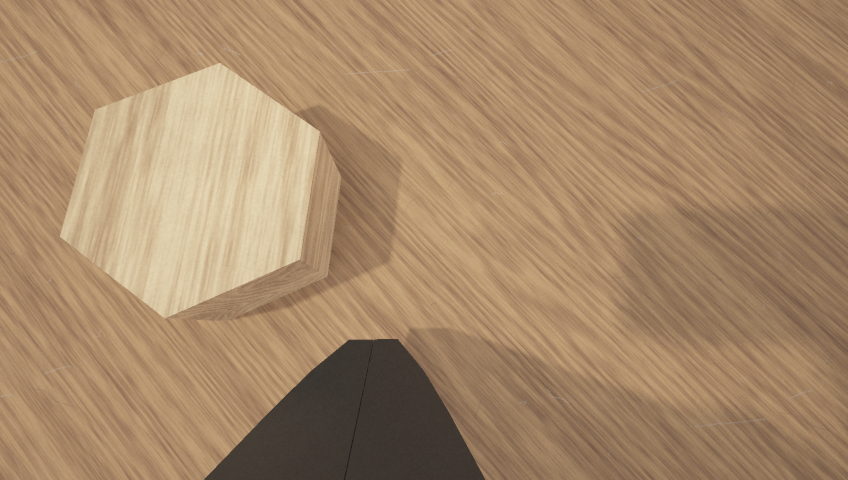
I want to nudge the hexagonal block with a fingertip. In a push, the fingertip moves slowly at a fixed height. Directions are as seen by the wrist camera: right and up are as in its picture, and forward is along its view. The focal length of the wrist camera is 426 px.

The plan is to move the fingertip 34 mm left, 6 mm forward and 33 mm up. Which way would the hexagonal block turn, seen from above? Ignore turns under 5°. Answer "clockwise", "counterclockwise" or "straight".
straight

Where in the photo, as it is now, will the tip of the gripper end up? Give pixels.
[251, 230]
